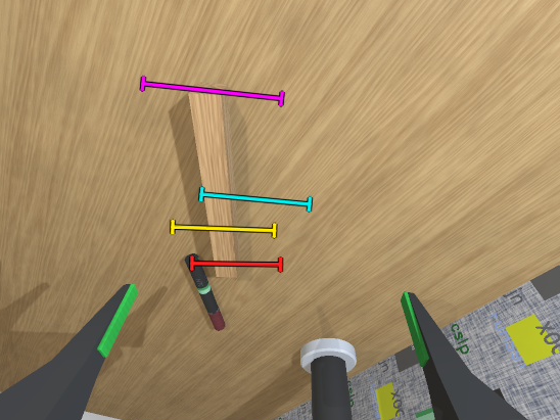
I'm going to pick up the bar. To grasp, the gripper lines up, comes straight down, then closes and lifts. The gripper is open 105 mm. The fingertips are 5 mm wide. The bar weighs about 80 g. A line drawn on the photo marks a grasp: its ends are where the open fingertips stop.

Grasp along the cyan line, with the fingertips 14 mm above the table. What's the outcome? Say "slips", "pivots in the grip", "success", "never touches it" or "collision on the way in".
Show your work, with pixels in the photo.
Open fingertips: (201, 194) and (309, 204)
Way in: clear.
The fingers overlap it by 15 mm from their tips.
Width at the pads: 23 mm
Once gripped, the pads press on it head-on.
Weight: about 80 g
Center of mass: (220, 197), 1 mm horizontally from the middle of where it's gripped
The pads can hold that.
Answer: success
